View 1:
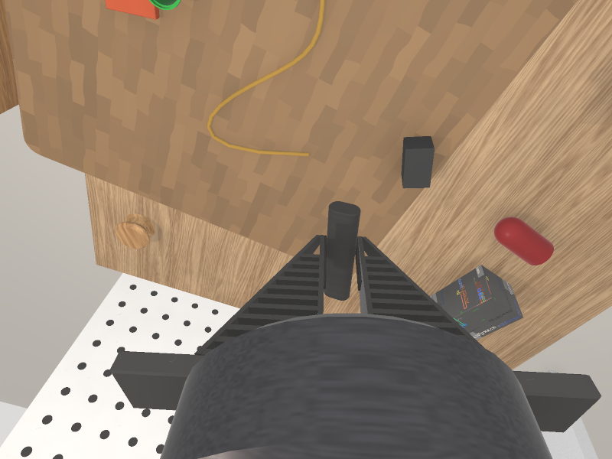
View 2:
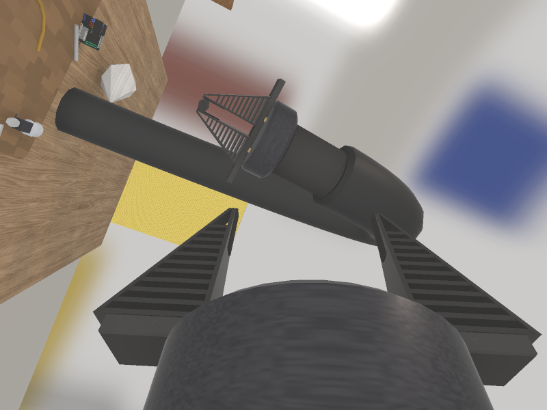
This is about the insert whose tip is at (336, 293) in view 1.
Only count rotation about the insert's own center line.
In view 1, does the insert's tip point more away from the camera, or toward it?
away
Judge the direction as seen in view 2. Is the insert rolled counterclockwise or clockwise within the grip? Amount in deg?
19° counterclockwise
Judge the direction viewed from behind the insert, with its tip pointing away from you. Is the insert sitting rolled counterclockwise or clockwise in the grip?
clockwise
